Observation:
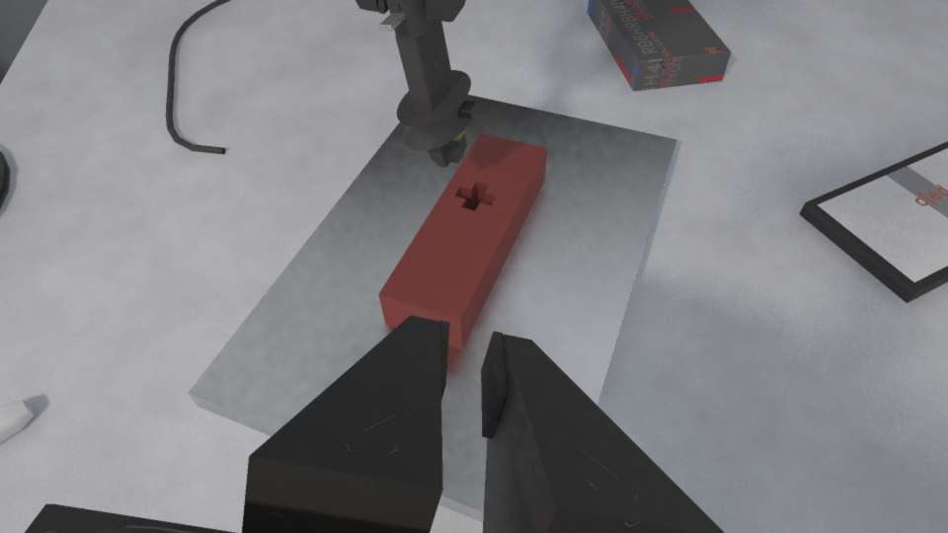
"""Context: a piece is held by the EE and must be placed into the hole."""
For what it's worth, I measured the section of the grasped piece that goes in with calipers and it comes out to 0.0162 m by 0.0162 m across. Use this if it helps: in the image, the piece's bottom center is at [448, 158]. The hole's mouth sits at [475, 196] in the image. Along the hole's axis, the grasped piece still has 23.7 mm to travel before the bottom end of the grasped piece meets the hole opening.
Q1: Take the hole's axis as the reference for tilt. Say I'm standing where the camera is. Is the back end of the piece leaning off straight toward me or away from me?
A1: Away
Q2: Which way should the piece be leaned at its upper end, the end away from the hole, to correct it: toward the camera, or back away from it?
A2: Toward the camera
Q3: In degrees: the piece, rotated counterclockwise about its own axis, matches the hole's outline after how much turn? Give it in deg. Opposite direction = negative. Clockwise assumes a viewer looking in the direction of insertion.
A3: 2
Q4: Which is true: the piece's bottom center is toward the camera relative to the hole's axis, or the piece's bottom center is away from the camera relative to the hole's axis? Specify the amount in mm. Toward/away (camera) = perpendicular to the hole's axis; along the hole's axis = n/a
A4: toward, 3 mm
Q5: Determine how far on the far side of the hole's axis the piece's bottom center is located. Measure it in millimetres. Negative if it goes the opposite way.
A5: -3
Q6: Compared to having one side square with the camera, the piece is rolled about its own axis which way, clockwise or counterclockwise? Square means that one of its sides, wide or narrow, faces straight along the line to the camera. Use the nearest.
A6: clockwise
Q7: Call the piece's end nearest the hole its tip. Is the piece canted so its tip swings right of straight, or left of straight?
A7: Right
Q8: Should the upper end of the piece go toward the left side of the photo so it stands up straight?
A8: No
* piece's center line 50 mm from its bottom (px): [421, 39]
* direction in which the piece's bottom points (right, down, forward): [0.15, 0.69, 0.71]
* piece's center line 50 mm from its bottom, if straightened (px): [440, 42]
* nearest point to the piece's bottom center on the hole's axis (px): [474, 152]
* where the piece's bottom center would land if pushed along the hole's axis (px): [451, 202]
